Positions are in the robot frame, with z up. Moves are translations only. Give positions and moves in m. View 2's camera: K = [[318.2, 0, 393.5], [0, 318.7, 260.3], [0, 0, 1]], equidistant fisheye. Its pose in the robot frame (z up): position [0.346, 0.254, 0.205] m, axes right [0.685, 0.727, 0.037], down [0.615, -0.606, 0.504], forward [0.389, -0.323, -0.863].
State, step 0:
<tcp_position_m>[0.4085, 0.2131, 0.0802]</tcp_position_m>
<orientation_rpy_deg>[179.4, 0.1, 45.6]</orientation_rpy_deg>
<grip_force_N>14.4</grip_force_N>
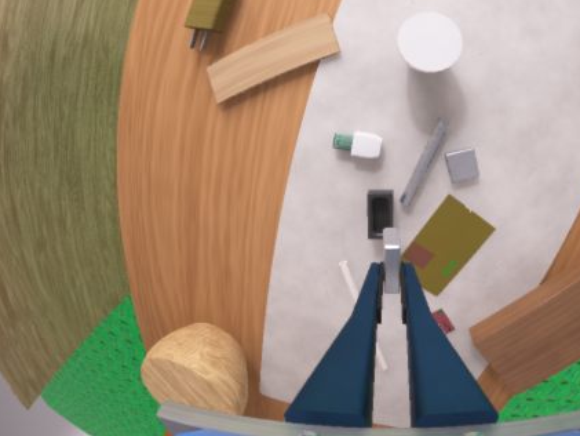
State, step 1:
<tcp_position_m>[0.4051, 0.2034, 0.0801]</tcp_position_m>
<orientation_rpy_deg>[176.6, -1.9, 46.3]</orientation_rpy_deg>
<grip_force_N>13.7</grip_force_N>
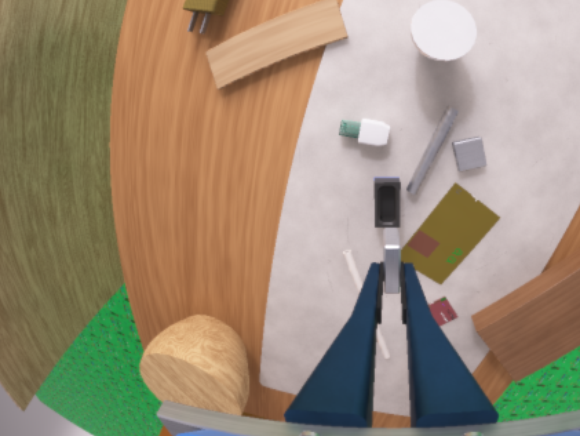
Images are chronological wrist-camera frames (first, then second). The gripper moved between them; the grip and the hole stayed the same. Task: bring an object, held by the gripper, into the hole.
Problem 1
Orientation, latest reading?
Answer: [176.6, -1.9, 46.3]
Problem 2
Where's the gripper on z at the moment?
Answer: 0.0801
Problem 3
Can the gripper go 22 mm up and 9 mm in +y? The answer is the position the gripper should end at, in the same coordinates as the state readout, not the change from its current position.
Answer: [0.4051, 0.2124, 0.1021]
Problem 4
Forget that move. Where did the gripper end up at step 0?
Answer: [0.4085, 0.2131, 0.0802]
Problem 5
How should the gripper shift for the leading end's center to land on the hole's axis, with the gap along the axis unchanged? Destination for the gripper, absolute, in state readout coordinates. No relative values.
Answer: [0.4059, 0.2025, 0.0802]
